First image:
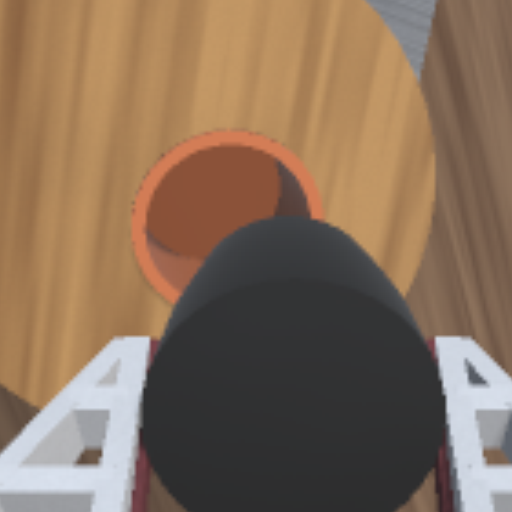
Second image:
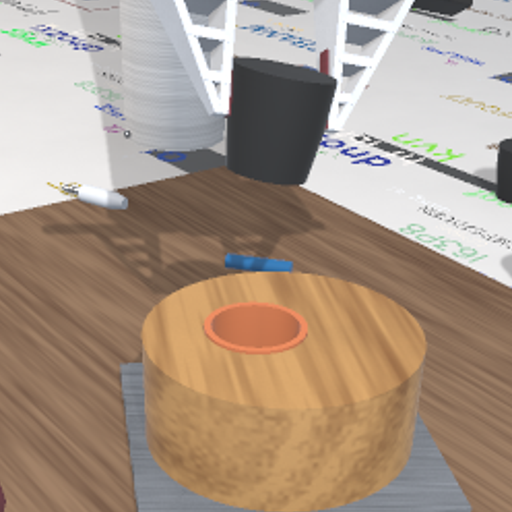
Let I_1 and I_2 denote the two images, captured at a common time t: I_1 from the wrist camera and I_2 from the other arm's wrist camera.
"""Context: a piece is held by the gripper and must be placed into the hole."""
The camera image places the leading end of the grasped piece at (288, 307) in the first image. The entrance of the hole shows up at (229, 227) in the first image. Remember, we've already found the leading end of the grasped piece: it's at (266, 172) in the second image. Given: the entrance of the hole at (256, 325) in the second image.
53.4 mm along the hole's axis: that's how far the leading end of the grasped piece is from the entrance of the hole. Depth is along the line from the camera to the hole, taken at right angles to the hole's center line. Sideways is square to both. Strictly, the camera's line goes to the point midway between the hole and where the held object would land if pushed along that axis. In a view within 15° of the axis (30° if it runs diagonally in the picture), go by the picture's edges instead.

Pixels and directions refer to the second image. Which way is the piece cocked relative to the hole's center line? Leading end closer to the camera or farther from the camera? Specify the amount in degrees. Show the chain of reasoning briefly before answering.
If it were straight, the piece would be seen about 71° from end-on
It's seen about 77° from end-on
Its tail end leans 77 - 71 = 6° farther from the camera, so its leading end points closer to the camera
So: closer, 6°
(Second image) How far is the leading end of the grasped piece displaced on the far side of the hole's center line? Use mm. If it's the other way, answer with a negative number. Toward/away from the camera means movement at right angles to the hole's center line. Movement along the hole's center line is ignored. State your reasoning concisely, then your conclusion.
The second image: leading end at (266, 172), hole at (256, 325)
The first image: leading end at (288, 307), hole at (229, 227)
Let g be the gap along the axis, d the offset away from the second image's camera, and s the offset to the right in the second image
s ≈ 1.6 mm
In the second image it looks 45.5 mm out along the axis: 0.88 g + 0.47 d = 45.5
In the first image it looks 1.7 mm across the axis (right is positive): -0.74 d - 0.67 s = 1.7
Solving: g = 53.7 mm, d = -3.7 mm
So: -3.7
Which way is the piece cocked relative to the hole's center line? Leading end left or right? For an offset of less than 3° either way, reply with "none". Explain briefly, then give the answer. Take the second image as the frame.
Leading end at (266, 172)
20 mm back along its center line: (278, 104)
If it were straight, that would be at (268, 104)
The difference has a component of 10.5 px right
At about 3.46 px/mm, that's 10.5 / 3.46 = 3.0 mm
Its tail end leans asin(3.0 / 20) = 9° that way, so its leading end points left
So: left
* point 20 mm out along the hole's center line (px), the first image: (247, 260)
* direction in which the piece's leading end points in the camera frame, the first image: [-0.02, -0.38, 0.93]
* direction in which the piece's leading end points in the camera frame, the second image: [-0.19, 0.87, 0.46]
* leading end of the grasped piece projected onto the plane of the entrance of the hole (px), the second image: (260, 331)
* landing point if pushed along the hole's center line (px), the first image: (228, 205)
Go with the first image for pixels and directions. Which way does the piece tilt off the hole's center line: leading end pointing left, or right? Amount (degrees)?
right, 11°
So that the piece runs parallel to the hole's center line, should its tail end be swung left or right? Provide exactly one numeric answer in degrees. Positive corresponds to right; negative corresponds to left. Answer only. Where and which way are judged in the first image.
11
